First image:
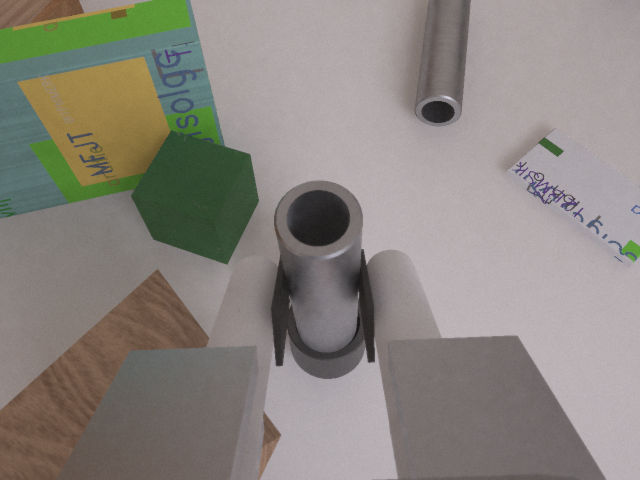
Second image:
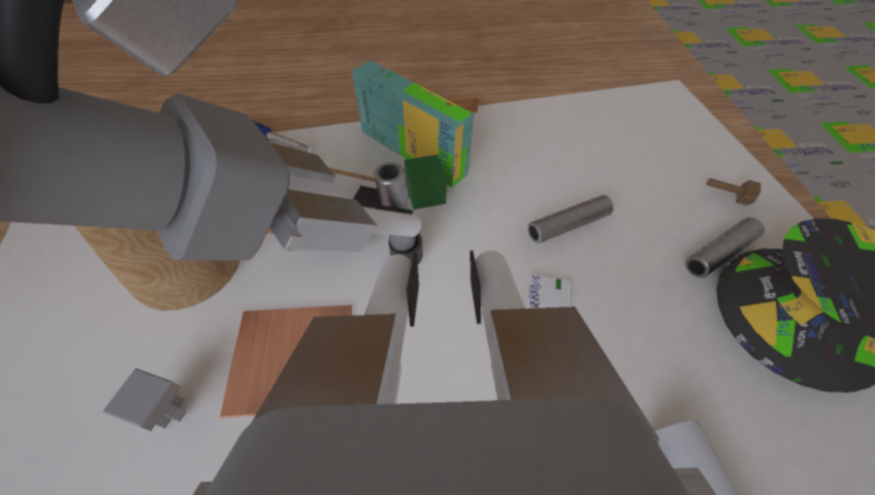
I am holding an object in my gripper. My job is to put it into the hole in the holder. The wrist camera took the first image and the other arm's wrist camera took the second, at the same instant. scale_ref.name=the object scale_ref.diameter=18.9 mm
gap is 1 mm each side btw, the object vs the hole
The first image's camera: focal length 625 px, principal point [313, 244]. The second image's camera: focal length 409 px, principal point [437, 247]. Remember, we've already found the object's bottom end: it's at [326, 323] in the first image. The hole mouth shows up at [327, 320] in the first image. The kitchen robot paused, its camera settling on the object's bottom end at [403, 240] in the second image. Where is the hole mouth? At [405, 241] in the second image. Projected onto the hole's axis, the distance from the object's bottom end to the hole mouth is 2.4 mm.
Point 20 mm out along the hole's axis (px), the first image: [327, 295]
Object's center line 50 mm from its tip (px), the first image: [321, 260]
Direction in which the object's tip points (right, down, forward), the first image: [0.04, 0.42, 0.91]
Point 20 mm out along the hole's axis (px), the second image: [404, 224]
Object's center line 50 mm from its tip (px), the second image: [393, 196]
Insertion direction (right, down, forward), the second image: [-0.01, 0.58, 0.82]
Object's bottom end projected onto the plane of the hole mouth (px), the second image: [403, 242]
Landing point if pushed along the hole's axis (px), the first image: [326, 326]

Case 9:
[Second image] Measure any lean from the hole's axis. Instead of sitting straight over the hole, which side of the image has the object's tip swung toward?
Right

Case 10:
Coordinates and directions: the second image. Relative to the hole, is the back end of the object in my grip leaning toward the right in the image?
No

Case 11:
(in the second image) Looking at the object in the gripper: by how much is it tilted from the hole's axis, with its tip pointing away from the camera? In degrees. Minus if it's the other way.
1

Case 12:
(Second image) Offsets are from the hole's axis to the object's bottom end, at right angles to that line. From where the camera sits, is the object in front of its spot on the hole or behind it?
in front

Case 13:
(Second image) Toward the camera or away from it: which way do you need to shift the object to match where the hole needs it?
Away

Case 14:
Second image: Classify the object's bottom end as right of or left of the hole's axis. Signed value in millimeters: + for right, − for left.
-2

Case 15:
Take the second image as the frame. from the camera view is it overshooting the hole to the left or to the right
to the left

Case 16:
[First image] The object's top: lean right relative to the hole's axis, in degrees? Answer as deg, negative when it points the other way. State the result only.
-1
